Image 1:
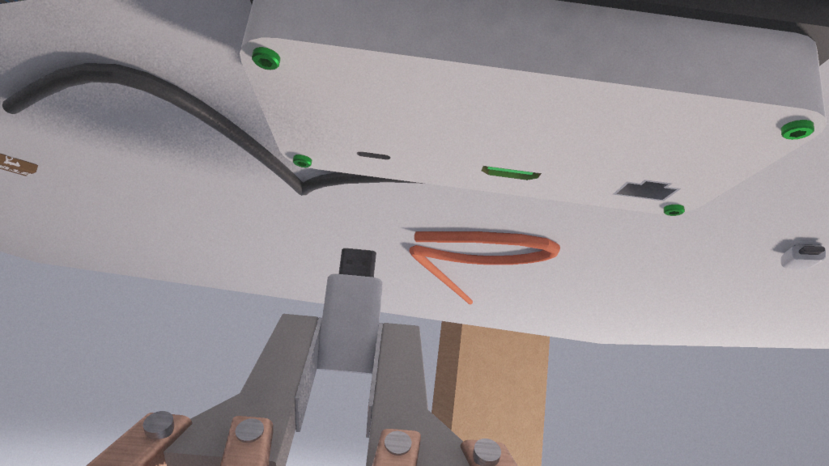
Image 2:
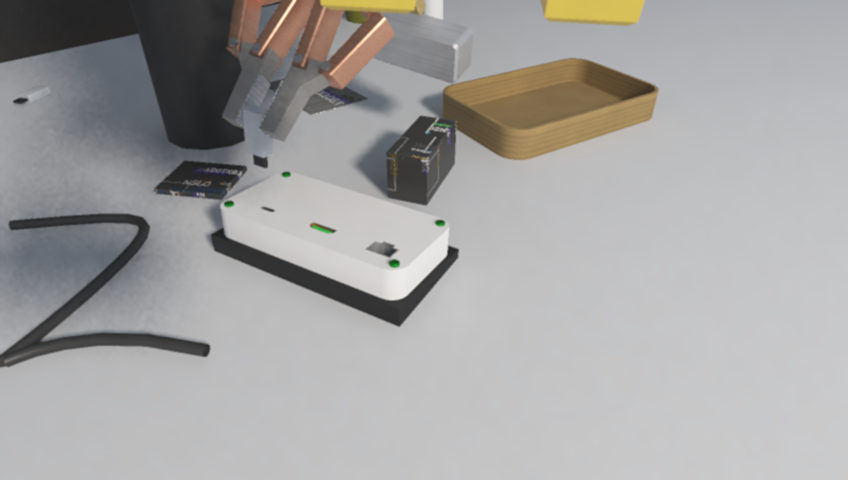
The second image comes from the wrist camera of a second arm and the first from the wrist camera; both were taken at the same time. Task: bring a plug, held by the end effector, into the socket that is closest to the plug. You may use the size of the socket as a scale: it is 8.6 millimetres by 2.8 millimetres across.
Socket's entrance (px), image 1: (373, 155)
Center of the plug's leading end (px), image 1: (359, 250)
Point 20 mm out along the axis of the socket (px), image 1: (361, 231)
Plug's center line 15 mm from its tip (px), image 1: (351, 312)
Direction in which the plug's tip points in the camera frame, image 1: [0.08, -0.95, 0.29]
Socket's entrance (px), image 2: (267, 209)
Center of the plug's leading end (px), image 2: (260, 165)
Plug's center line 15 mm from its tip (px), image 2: (258, 136)
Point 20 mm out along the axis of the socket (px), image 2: (263, 173)
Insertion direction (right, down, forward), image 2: [-0.05, 0.86, 0.51]
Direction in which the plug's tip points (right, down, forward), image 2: [-0.08, 0.85, 0.53]
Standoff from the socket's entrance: 24 mm
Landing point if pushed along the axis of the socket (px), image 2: (265, 210)
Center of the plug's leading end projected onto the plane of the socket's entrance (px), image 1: (373, 158)
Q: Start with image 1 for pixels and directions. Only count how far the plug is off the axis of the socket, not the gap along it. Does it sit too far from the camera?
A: Yes.
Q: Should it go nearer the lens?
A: Yes
